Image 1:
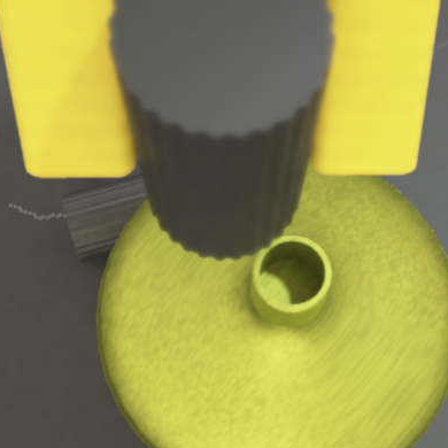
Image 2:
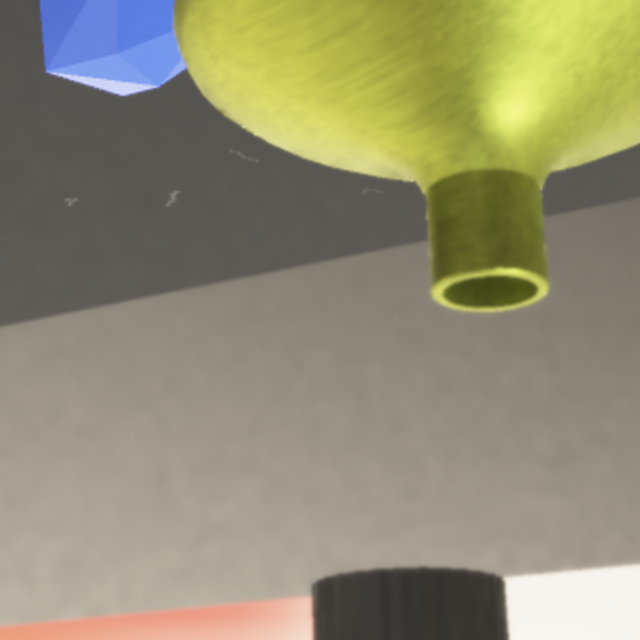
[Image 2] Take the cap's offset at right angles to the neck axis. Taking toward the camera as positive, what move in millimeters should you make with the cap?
-3 mm

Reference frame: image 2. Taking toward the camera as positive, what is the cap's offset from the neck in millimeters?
3 mm

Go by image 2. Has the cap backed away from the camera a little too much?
No

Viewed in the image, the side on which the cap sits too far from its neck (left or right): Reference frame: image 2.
Left

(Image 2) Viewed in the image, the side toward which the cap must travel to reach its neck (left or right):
Right

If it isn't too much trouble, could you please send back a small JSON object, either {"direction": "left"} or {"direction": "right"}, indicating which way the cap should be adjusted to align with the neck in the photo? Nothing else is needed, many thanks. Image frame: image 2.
{"direction": "right"}
